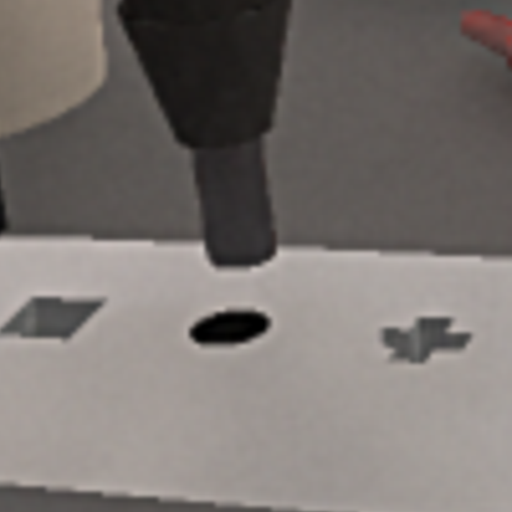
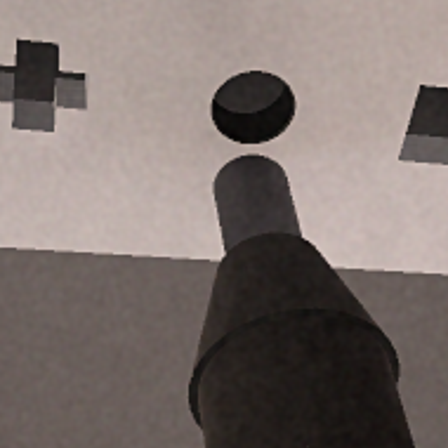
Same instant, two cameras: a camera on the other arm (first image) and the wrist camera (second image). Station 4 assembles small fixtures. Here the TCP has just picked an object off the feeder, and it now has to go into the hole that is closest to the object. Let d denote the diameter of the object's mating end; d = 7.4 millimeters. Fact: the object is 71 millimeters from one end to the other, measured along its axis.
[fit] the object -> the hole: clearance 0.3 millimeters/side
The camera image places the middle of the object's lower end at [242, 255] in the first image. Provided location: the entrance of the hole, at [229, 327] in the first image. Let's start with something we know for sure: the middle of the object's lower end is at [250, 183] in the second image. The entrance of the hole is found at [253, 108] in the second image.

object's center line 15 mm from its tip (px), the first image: [222, 119]
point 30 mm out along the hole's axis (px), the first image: [188, 51]
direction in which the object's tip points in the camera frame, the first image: [0.08, 0.88, 0.48]
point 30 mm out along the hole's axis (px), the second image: [299, 306]
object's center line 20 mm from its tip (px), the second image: [280, 321]
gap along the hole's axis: 5.8 mm
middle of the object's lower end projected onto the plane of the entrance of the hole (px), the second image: [243, 150]
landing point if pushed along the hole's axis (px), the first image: [250, 306]
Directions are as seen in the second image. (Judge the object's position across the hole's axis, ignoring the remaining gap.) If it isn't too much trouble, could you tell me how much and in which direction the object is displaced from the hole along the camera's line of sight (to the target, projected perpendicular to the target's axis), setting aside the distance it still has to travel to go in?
4.6 mm away from the camera
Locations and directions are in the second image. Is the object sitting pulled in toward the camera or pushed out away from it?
Pushed out away from the camera, 4.6 mm.
